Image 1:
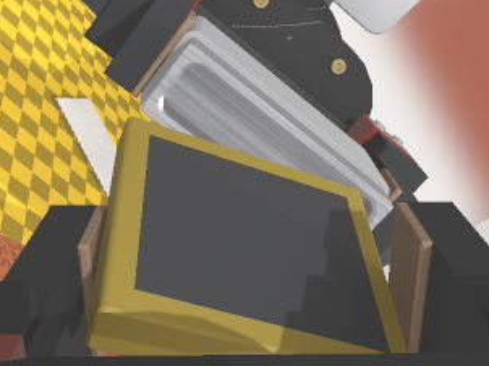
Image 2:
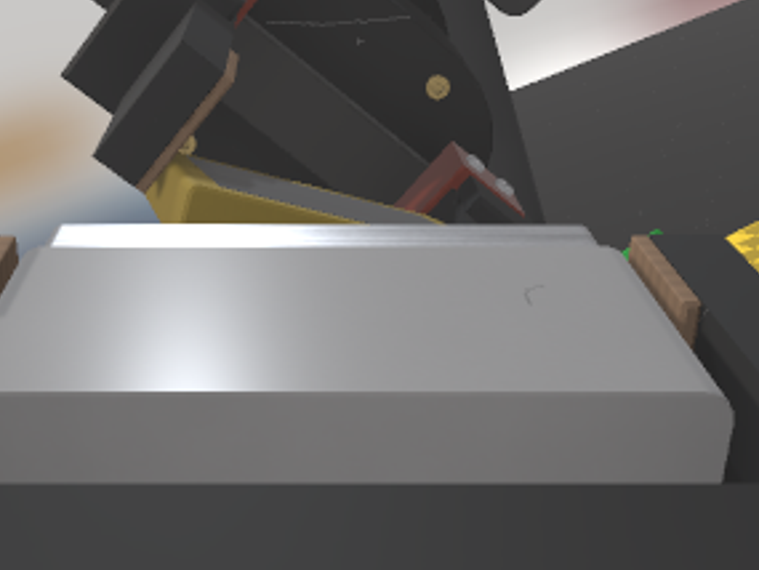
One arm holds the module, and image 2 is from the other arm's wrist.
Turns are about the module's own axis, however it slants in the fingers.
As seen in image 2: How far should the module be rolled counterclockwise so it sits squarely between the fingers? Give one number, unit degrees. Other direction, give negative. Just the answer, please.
-23
